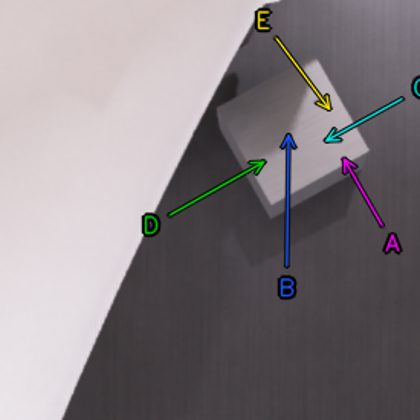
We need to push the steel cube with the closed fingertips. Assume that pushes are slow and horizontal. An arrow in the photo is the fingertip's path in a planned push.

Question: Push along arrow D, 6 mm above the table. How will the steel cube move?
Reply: It slides along with almost no turn.
